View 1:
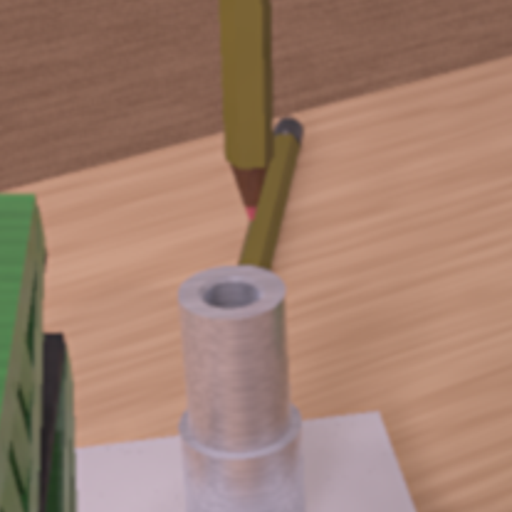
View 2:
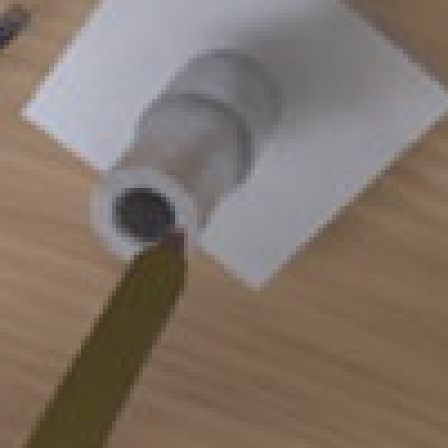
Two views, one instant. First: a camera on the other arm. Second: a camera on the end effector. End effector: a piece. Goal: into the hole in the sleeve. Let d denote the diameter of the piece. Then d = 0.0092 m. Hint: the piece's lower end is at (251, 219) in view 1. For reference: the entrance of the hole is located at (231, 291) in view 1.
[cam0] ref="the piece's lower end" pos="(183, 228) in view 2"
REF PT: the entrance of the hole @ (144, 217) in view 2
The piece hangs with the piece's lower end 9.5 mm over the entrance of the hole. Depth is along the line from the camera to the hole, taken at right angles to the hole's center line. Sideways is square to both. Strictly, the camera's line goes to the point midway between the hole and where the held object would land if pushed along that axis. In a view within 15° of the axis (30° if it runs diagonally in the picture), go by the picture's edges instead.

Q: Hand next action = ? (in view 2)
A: Shift the piece 7 mm left and 9 mm away from the camera. Then push it straight in.
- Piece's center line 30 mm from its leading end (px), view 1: (247, 69)
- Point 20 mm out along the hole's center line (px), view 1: (225, 195)
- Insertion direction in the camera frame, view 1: [0.02, 0.83, 0.55]
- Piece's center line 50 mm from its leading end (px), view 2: (79, 419)
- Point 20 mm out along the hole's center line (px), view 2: (104, 276)
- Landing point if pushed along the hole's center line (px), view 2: (200, 202)
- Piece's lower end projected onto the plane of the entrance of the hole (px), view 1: (253, 263)
